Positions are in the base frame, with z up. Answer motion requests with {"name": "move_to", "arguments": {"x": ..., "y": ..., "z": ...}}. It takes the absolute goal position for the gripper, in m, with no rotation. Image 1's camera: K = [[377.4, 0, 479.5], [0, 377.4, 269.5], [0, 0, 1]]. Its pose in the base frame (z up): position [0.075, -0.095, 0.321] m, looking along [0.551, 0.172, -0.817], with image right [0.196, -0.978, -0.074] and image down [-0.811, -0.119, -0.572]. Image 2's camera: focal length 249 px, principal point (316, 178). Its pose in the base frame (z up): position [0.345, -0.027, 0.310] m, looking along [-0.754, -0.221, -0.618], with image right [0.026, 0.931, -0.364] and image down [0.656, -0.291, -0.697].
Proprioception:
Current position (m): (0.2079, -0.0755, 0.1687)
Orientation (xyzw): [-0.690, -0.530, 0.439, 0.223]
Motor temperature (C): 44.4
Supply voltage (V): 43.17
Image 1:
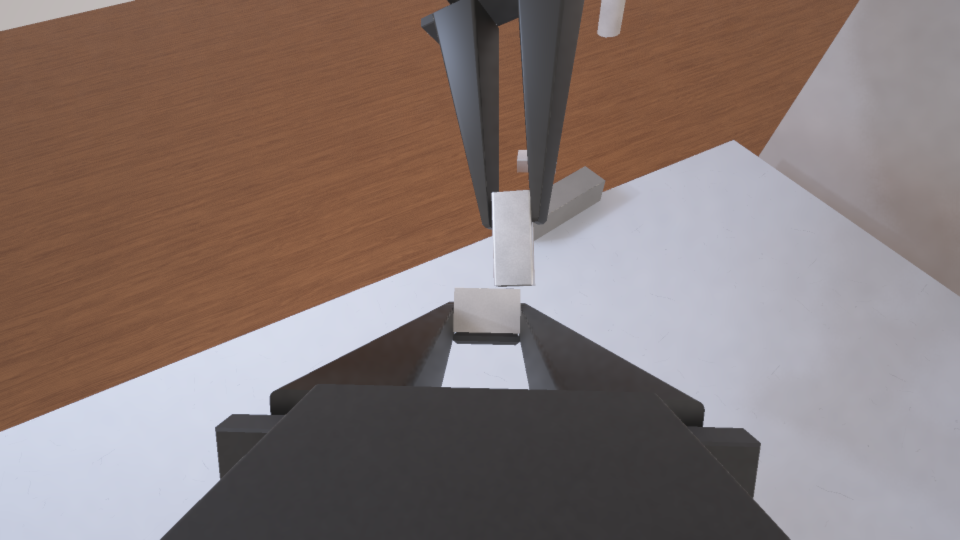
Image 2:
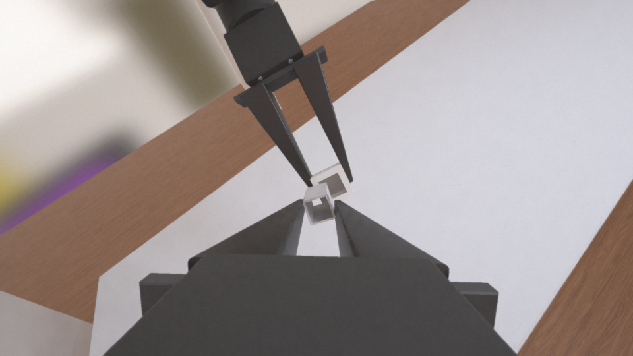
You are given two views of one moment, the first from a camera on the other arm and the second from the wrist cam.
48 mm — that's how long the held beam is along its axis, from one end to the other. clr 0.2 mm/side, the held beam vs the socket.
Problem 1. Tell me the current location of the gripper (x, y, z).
(0.2079, -0.0755, 0.1687)
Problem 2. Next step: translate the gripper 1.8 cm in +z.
{"name": "move_to", "arguments": {"x": 0.2079, "y": -0.0755, "z": 0.1867}}
